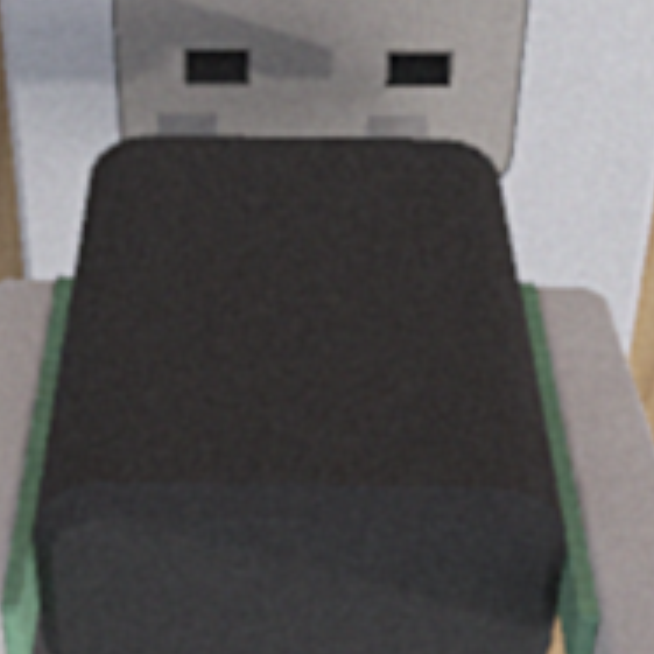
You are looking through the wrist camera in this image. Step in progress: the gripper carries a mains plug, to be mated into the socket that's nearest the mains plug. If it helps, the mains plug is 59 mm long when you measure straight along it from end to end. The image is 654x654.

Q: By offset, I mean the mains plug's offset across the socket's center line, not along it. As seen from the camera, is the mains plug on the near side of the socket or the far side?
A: far

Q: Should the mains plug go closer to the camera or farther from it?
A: Closer

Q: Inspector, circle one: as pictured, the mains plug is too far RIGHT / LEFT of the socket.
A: Left

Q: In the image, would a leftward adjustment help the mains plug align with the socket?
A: No

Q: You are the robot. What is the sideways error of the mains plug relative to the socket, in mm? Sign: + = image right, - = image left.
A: -3.0 mm
